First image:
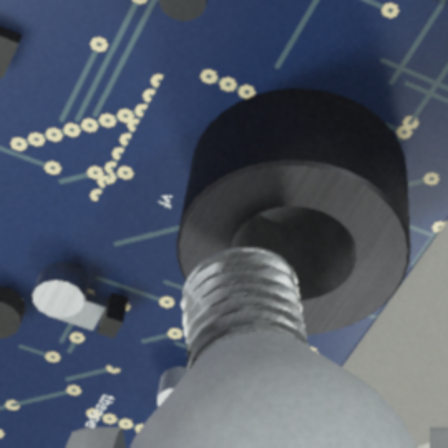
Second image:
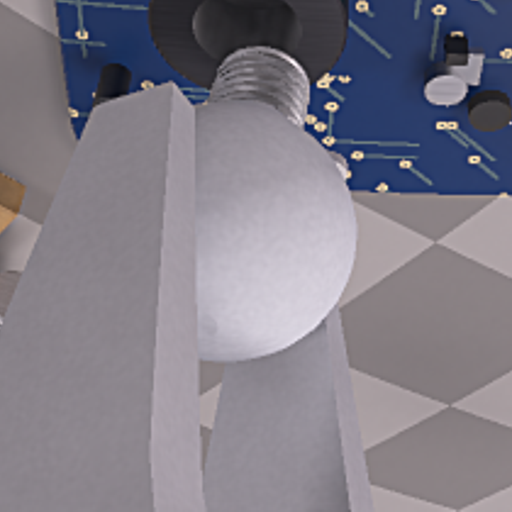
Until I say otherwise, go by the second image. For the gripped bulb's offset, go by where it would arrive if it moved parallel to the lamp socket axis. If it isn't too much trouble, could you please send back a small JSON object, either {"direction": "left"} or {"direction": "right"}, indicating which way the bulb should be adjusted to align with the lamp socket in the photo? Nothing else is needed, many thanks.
{"direction": "left"}

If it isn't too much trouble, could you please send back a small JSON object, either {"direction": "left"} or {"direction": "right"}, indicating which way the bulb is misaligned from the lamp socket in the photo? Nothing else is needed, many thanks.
{"direction": "right"}

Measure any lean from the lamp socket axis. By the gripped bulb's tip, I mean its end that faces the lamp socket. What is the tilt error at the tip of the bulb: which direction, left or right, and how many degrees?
Right, 5°

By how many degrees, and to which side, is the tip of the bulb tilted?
5° to the right

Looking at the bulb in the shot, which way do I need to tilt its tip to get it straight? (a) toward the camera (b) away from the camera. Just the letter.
a

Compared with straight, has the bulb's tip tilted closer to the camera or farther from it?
Farther from the camera.

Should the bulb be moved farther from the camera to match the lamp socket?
No
